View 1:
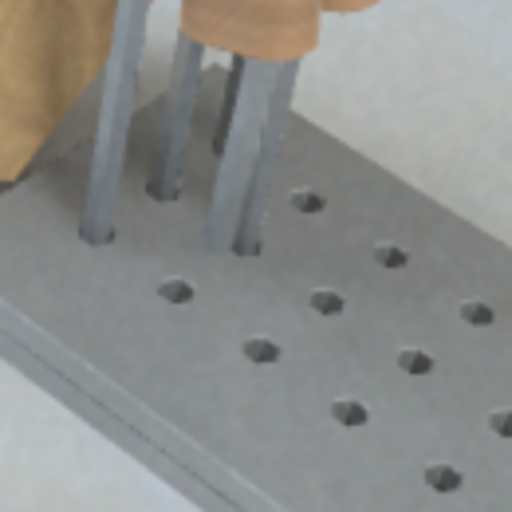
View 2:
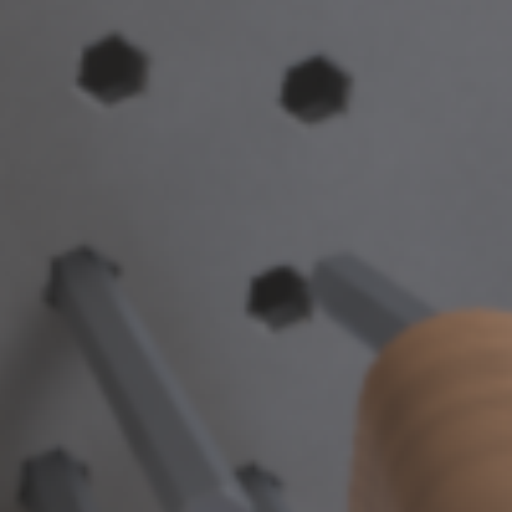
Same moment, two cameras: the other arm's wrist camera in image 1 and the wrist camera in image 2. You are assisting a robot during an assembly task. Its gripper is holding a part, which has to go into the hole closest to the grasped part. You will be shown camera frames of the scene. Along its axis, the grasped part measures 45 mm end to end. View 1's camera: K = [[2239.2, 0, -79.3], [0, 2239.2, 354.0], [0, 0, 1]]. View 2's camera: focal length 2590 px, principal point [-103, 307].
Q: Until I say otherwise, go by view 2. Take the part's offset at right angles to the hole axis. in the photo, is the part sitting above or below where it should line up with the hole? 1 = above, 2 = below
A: 1

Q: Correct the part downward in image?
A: Yes

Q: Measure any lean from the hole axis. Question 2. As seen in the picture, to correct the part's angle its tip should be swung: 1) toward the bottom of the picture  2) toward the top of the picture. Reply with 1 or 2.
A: 2

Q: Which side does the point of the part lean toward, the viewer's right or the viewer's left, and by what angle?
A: The viewer's left, 3.5°

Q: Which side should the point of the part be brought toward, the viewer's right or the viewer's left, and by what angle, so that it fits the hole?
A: The viewer's right, 3.5°
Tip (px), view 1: [217, 244]
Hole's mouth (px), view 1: [177, 289]
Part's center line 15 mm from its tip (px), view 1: [240, 155]
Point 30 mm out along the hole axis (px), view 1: [215, 99]
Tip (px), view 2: [335, 282]
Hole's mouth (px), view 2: [279, 300]
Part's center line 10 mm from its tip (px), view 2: [392, 323]
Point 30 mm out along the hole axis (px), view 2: [412, 466]
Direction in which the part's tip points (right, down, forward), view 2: [-0.15, -0.23, 0.96]
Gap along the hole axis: 10.7 mm
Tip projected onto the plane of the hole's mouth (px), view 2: [292, 233]
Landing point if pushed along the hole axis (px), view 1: [203, 308]

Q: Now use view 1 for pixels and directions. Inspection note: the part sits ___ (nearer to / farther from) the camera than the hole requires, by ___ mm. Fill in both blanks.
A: Nearer to, 2.5 mm

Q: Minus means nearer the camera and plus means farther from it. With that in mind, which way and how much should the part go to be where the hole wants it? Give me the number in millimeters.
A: +2.5 mm
